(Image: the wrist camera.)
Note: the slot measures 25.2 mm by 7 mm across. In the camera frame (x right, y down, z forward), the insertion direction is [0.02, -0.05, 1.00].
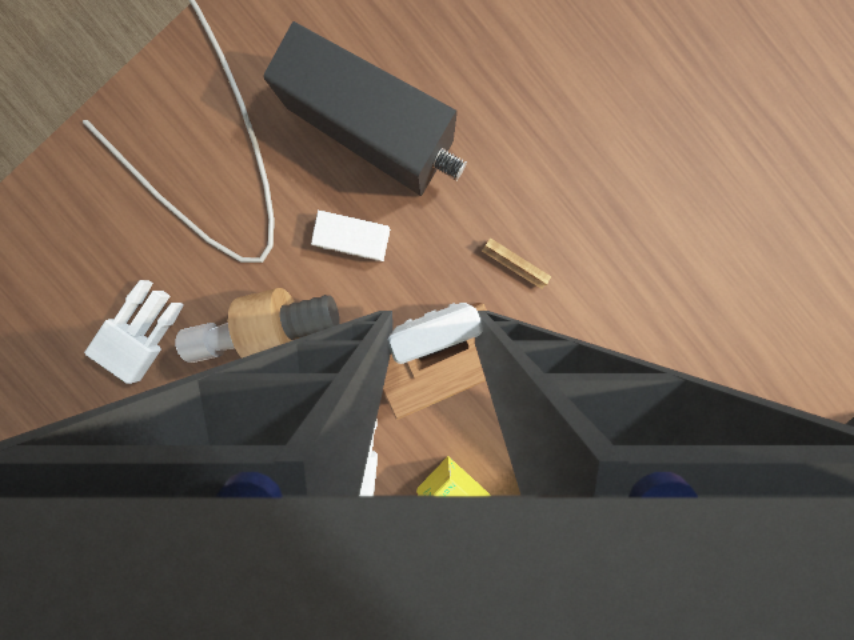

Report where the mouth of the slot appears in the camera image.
[440, 352]
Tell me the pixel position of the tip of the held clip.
[432, 318]
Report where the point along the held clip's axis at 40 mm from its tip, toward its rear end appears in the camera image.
[434, 331]
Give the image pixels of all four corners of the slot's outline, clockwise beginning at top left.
[411, 357], [463, 333], [470, 348], [418, 371]
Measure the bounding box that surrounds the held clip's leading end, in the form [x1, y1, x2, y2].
[405, 302, 459, 334]
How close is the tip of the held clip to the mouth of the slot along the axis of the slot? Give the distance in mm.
Unclear from nearly end-on: roughly 0 to 8 mm. A side view would help.
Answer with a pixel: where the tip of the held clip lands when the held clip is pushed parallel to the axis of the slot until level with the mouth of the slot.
[432, 318]
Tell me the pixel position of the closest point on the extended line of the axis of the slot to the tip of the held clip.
[440, 353]
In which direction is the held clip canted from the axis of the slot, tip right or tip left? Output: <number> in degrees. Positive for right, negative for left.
-1.1
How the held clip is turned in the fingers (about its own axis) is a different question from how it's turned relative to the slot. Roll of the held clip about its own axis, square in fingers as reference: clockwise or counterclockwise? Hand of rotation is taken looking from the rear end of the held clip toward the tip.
Counterclockwise
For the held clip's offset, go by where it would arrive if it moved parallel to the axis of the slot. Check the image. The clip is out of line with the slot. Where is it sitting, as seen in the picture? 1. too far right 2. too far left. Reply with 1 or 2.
2
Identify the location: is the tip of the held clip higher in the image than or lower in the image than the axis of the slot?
Higher
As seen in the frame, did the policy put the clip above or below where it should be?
Above
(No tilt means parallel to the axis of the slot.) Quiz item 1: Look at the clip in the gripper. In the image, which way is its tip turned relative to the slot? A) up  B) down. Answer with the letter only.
A
